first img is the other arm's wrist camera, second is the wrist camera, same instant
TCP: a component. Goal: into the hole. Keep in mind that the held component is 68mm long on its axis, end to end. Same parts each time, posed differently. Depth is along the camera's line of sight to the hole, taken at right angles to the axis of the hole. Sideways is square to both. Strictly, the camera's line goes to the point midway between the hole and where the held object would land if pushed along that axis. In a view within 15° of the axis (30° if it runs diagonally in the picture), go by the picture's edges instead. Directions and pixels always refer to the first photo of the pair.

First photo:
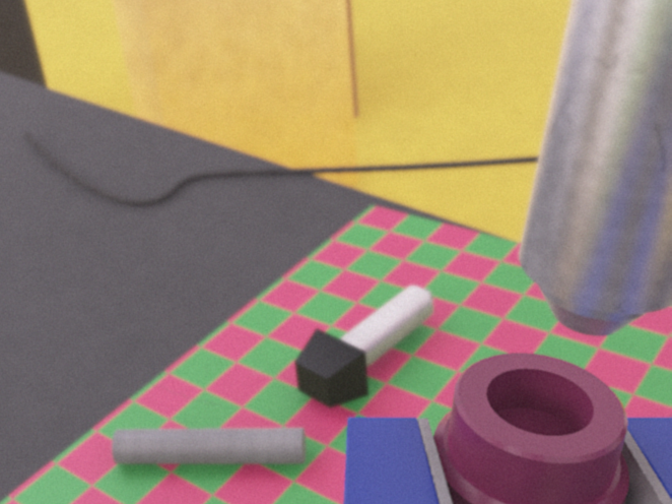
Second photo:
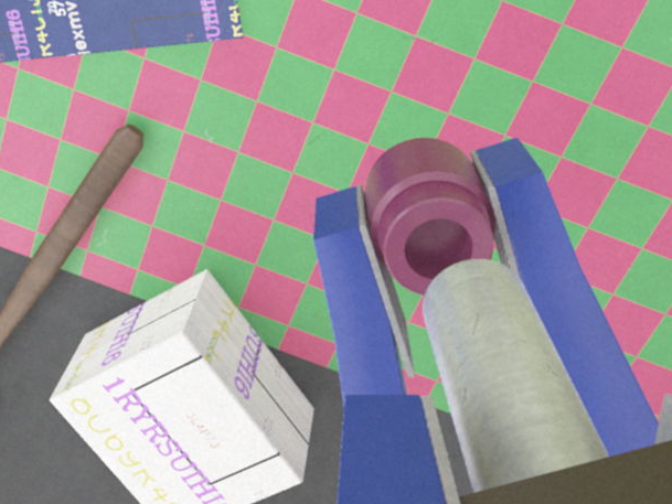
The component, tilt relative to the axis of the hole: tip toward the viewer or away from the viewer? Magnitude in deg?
away, 1°
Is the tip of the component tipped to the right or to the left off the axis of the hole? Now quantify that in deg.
left, 2°
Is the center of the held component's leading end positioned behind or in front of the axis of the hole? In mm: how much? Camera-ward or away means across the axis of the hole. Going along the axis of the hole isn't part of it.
0 mm
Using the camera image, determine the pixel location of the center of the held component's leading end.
(586, 316)
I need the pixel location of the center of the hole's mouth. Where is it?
(539, 400)

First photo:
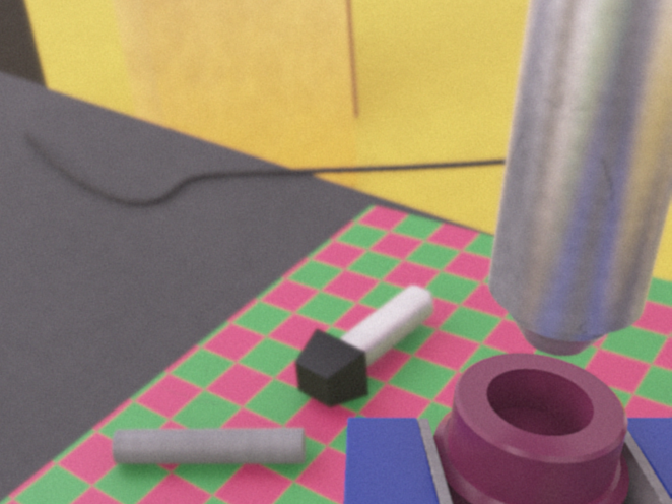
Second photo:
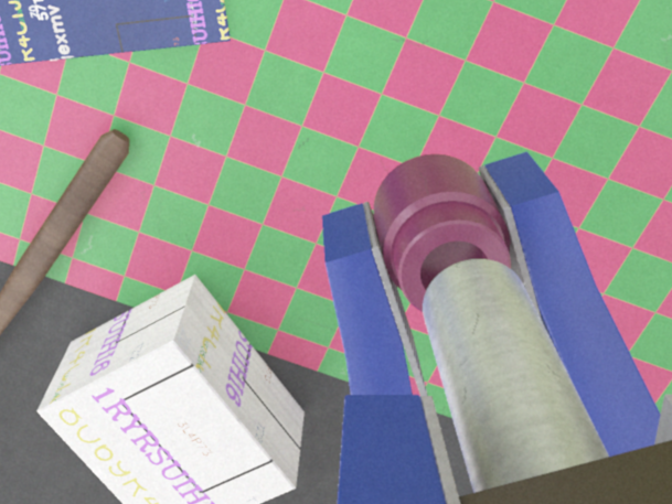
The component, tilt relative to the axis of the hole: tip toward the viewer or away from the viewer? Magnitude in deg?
0°
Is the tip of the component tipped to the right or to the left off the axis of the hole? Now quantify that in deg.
0°
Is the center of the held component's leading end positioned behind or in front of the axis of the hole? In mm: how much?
behind, 2 mm
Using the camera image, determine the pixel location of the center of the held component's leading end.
(555, 337)
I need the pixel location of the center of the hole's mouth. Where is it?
(539, 400)

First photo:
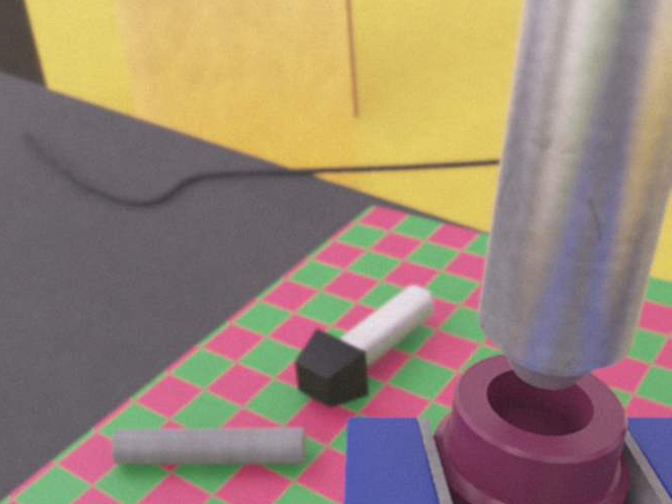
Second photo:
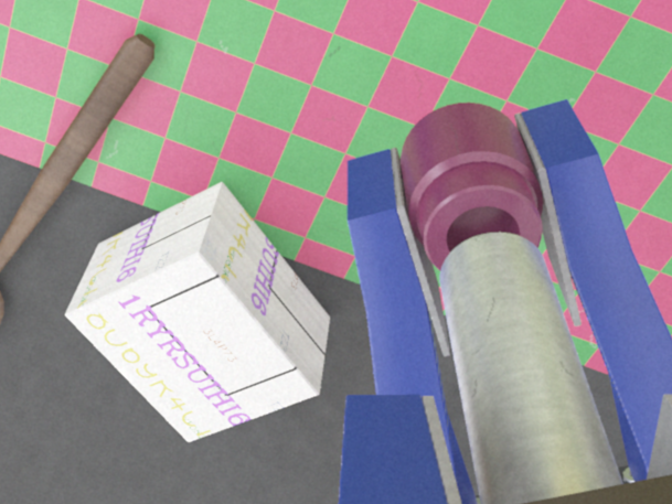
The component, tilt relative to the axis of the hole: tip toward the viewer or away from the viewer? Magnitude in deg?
0°
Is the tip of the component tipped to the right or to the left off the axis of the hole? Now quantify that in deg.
0°
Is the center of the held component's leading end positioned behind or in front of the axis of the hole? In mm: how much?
0 mm
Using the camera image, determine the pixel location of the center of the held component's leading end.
(544, 369)
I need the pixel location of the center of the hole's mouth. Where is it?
(539, 400)

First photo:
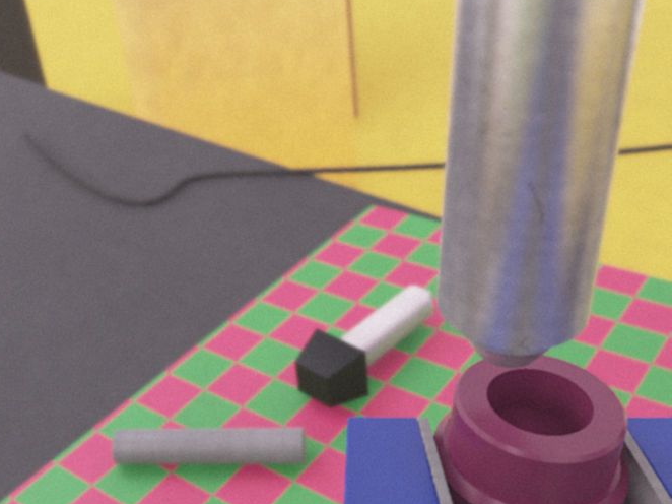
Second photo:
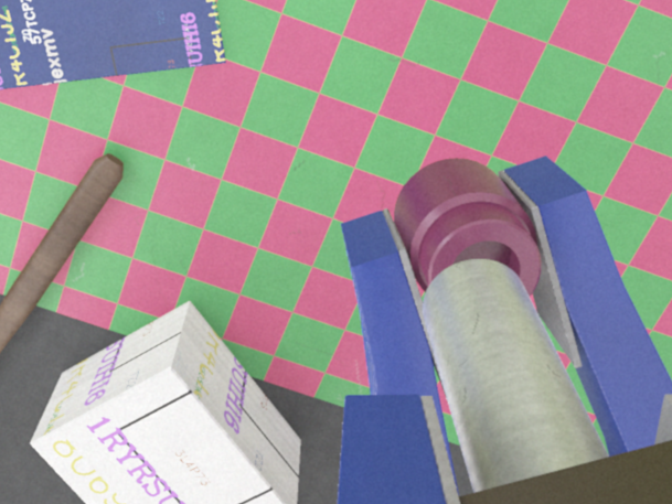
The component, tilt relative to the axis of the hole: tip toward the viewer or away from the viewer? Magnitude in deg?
away, 2°
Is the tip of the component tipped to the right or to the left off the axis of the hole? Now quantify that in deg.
right, 2°
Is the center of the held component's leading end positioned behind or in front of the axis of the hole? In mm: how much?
0 mm
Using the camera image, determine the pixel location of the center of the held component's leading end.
(506, 348)
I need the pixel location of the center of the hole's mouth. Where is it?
(539, 400)

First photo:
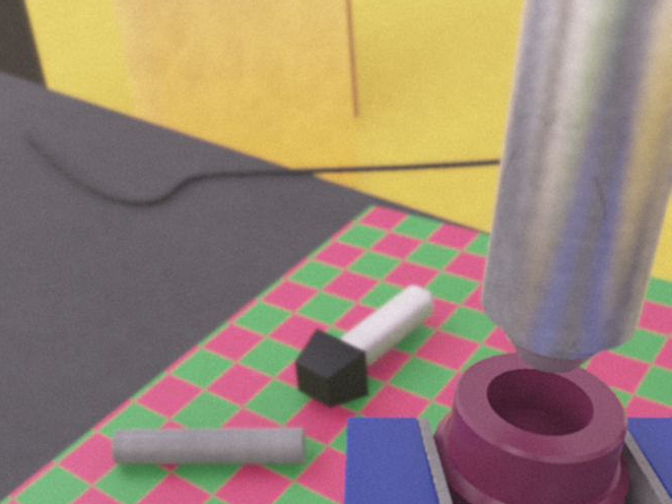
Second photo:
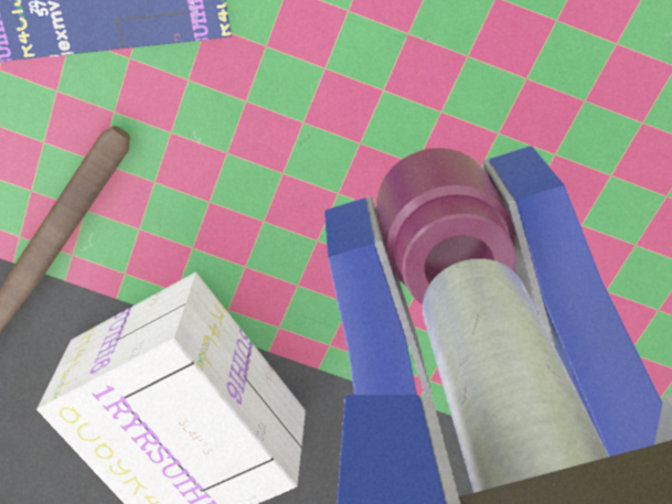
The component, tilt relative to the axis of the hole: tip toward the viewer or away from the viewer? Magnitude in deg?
0°
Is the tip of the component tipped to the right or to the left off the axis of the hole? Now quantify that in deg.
0°
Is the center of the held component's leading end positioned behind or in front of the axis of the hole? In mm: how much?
0 mm
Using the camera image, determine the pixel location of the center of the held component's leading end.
(548, 353)
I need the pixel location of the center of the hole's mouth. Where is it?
(539, 400)

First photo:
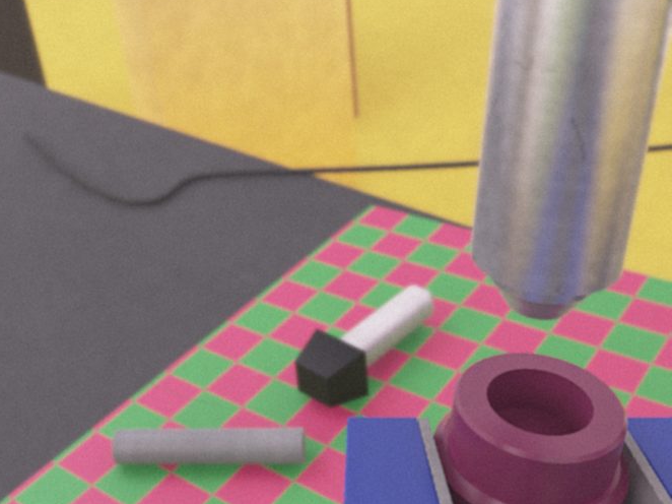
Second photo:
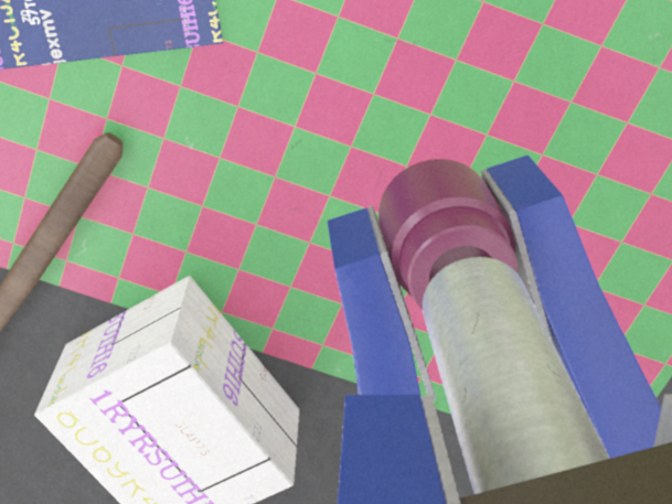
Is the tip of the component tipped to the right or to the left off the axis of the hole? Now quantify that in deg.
right, 1°
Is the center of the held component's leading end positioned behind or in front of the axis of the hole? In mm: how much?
behind, 4 mm
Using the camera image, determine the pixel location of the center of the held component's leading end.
(538, 303)
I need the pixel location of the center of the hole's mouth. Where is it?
(539, 400)
